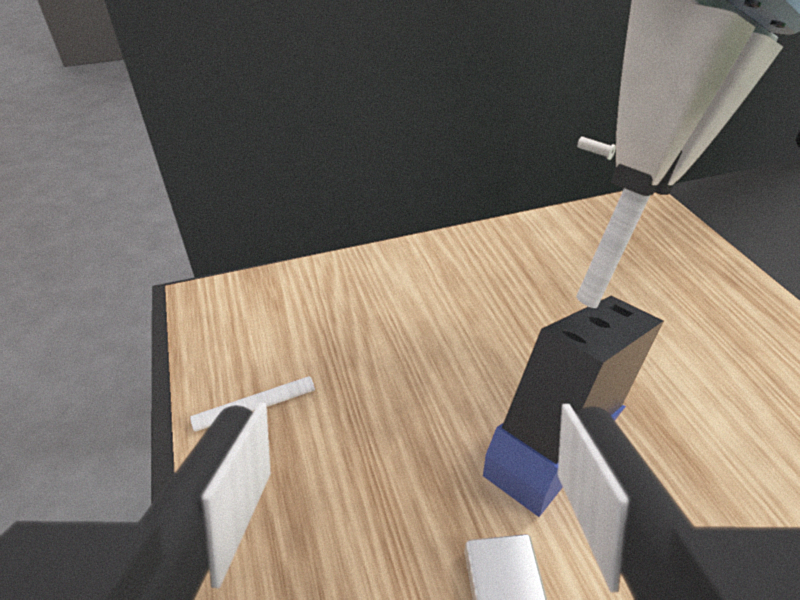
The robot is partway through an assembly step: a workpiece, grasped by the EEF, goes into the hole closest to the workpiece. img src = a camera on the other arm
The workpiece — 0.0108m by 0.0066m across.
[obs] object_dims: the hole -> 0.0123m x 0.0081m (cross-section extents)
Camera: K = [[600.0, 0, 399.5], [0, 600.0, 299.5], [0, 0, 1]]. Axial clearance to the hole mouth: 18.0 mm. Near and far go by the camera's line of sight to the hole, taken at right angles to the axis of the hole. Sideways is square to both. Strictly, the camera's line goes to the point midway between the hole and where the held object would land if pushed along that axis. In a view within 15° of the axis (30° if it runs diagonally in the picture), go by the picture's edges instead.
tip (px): (586, 301)

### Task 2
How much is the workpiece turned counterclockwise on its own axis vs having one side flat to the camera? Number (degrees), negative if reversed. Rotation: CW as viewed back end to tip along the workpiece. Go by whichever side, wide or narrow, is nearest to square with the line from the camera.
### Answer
-20

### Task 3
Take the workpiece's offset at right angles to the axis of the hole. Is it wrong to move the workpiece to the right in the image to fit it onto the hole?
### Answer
No

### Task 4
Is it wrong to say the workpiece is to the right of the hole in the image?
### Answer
Yes
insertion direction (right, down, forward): [-0.25, 0.88, 0.41]
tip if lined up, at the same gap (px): (588, 302)

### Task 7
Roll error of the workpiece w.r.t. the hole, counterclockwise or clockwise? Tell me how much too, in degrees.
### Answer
clockwise, 5°
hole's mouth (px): (574, 336)

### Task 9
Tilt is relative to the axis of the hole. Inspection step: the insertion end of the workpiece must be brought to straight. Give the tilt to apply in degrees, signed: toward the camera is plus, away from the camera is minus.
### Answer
10°
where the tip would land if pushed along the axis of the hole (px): (571, 335)
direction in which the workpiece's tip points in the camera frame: [-0.19, 0.80, 0.57]
